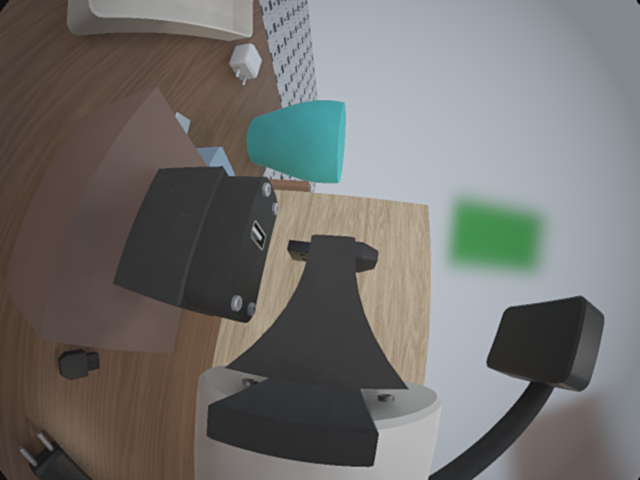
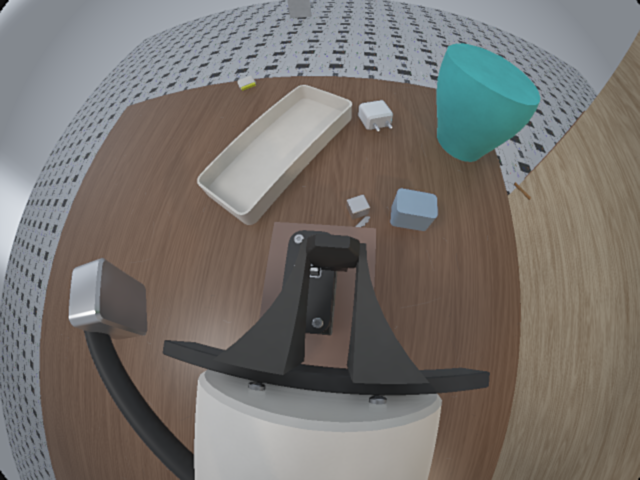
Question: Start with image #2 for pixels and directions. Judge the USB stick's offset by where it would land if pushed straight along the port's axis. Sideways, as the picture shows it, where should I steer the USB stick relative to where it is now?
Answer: Further left
